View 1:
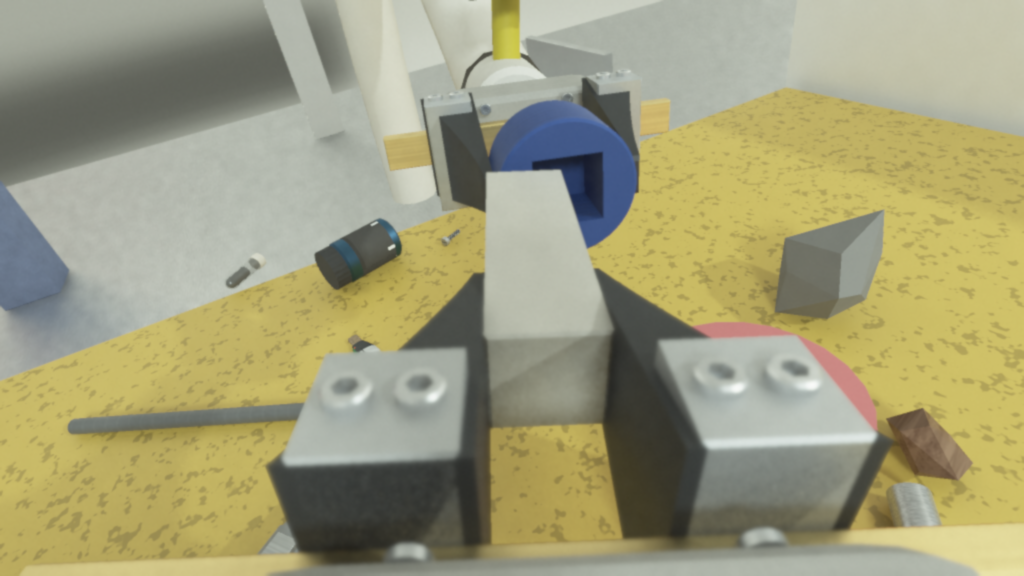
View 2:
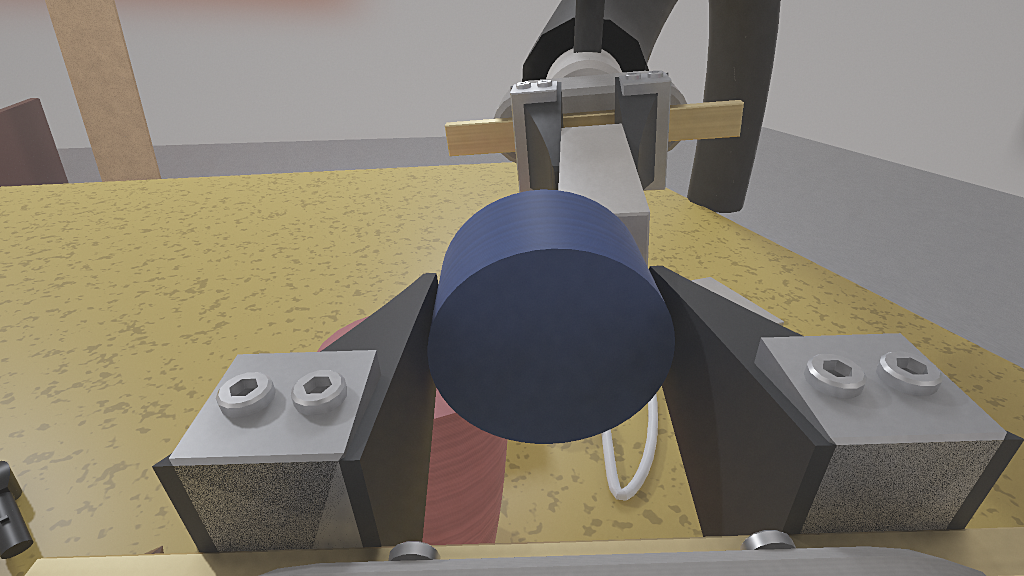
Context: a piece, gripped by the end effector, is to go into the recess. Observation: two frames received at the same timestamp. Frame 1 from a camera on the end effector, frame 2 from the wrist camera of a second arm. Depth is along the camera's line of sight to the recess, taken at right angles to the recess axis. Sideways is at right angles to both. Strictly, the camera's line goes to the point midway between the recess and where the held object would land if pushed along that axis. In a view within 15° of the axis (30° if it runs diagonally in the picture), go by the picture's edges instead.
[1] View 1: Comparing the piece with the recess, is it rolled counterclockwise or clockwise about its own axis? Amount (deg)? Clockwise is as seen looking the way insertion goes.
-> 4° clockwise
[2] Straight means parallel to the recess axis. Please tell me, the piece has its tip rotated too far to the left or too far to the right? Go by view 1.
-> Too far to the right.
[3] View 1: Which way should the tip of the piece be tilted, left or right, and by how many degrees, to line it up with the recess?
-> Left, 6 degrees
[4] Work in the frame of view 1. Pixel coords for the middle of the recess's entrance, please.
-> (569, 191)
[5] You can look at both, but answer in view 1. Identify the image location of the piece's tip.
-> (523, 204)
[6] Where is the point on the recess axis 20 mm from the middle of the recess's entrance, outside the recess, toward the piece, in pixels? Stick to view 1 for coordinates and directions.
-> (586, 216)
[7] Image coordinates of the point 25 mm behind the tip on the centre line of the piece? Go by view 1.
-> (529, 243)
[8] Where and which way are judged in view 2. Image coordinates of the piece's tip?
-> (603, 255)
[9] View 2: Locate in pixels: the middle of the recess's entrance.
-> (539, 281)
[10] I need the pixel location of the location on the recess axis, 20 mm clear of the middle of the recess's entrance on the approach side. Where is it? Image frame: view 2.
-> (534, 241)
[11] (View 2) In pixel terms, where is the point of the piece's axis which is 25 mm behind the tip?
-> (598, 212)
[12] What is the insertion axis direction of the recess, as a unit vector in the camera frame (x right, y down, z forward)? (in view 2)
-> [0.01, 0.52, -0.85]
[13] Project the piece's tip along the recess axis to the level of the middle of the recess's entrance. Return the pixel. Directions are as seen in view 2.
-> (610, 274)
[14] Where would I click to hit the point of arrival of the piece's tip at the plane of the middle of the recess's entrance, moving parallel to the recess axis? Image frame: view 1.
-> (519, 194)
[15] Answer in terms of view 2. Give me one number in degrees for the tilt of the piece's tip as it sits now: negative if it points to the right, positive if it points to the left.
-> +6°
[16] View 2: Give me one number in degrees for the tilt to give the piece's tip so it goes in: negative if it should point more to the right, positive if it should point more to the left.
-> -6°
